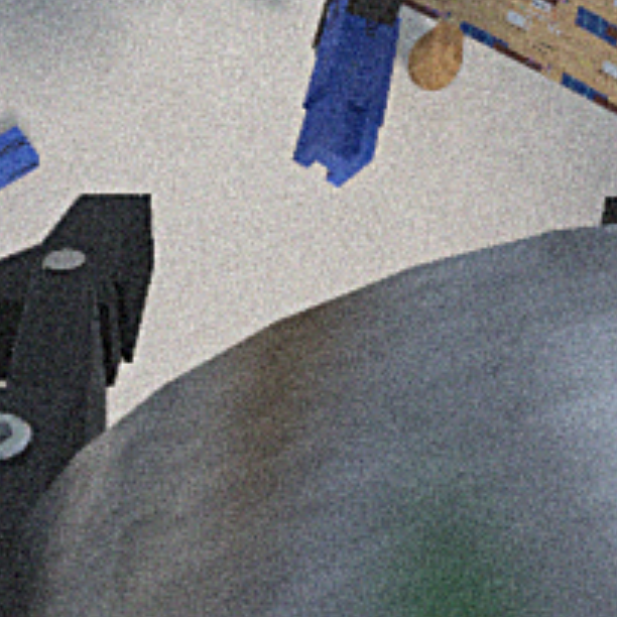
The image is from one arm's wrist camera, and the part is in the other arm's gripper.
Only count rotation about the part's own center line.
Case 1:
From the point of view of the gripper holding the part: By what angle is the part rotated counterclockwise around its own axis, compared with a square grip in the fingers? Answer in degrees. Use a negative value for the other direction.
21
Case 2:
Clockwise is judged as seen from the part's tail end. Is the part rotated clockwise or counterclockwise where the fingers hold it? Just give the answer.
counterclockwise
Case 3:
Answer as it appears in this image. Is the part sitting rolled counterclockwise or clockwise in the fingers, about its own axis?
clockwise
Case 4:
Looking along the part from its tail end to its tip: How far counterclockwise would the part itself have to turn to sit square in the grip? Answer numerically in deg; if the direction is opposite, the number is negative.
-21
